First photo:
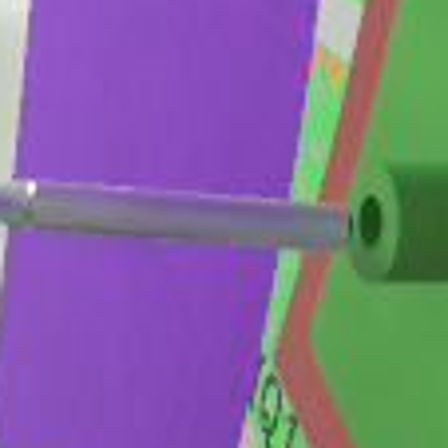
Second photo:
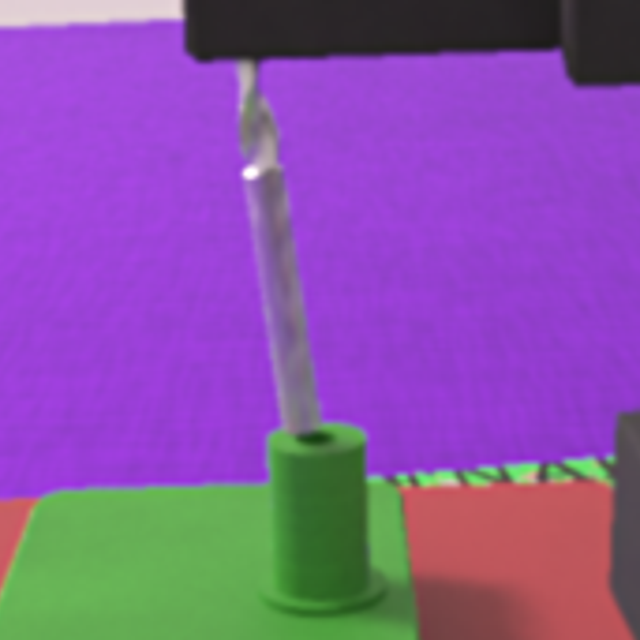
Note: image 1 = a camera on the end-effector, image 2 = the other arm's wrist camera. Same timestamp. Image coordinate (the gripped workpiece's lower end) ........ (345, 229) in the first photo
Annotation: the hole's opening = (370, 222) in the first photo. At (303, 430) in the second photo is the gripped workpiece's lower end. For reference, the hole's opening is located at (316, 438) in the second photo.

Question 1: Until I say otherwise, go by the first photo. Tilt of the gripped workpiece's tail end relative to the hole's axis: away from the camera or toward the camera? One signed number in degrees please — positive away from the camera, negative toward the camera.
4
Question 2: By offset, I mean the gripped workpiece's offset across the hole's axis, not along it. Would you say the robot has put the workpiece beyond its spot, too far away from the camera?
Yes
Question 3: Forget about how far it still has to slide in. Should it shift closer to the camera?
Yes
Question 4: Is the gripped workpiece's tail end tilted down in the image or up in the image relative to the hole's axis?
Up
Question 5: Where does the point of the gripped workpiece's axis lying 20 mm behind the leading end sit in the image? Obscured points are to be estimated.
(149, 213)
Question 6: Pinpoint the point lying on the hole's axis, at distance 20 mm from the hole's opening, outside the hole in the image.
(176, 222)
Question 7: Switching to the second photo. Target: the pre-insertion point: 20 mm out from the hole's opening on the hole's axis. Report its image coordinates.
(310, 276)
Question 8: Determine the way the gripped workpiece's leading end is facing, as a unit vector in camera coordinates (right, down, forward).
[0.16, 0.95, 0.28]
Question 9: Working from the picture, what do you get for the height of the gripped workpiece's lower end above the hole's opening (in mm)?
1.6
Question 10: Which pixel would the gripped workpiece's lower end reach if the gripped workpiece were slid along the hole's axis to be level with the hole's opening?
(303, 443)
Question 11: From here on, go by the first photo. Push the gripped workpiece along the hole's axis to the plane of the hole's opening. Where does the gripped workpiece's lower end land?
(360, 229)
